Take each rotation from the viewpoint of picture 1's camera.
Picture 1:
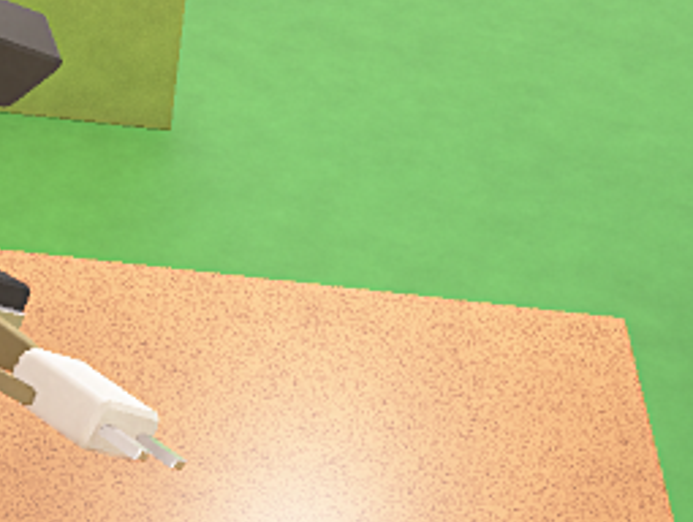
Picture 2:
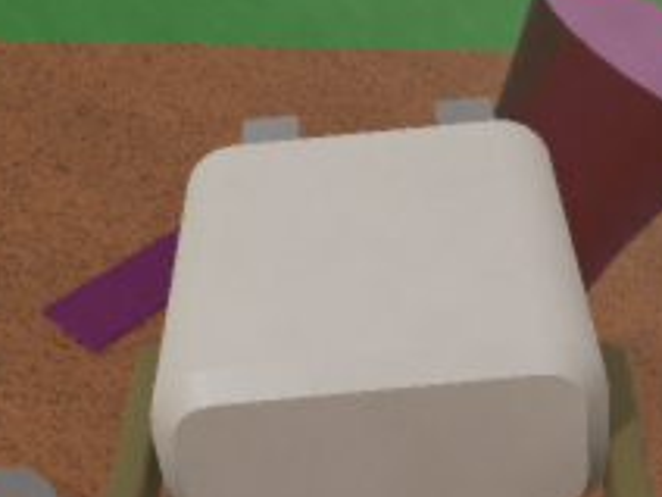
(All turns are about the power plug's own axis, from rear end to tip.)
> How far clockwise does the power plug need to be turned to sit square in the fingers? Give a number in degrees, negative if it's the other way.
-4
